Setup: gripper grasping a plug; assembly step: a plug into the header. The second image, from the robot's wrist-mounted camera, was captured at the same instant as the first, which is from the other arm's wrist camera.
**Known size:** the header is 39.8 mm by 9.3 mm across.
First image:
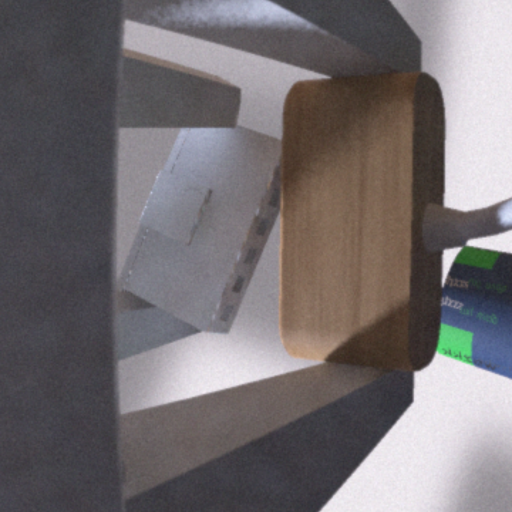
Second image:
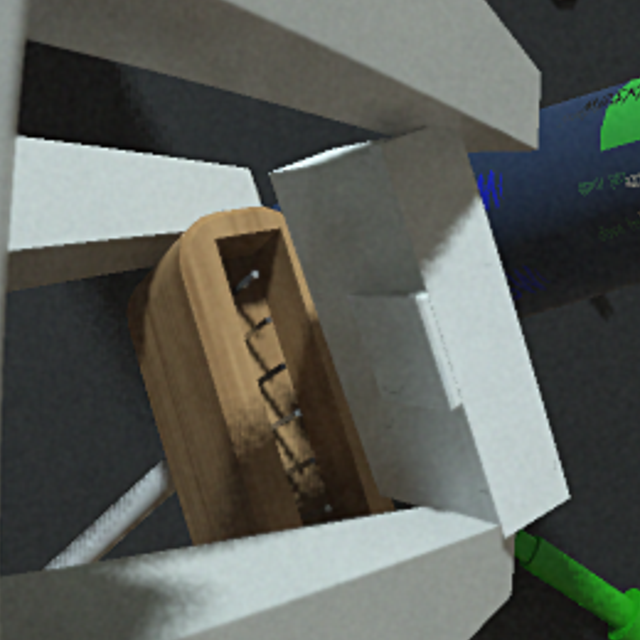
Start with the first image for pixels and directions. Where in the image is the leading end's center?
(256, 241)

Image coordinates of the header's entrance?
(304, 224)

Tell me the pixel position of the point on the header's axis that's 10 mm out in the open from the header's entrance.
(256, 223)

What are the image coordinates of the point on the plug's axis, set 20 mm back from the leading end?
(178, 207)

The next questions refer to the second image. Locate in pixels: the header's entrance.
(295, 386)

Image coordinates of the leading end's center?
(355, 324)

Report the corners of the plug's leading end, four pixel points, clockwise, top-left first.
(267, 173), (331, 149), (435, 463), (378, 494)

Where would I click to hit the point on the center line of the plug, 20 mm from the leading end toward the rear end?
(457, 330)

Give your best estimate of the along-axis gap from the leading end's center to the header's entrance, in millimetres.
12.0 mm

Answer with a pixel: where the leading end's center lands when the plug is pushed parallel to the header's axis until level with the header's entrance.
(310, 354)

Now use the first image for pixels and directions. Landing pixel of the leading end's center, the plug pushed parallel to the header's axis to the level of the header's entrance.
(312, 243)

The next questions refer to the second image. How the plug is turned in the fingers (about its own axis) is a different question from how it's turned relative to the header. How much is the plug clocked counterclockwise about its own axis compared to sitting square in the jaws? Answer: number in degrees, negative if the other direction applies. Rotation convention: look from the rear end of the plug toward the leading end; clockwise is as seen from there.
25

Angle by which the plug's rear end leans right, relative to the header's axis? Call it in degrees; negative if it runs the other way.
5

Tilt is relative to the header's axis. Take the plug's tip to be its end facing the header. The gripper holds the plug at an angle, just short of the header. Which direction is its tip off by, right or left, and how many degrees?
Left, 5 degrees

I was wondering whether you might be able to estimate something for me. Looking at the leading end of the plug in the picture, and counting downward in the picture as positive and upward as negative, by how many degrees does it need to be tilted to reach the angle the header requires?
+18°

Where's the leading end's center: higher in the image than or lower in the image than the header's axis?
higher

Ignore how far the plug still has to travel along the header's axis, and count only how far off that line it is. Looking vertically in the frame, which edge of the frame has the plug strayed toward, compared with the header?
The top edge

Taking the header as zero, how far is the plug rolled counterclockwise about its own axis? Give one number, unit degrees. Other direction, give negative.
12
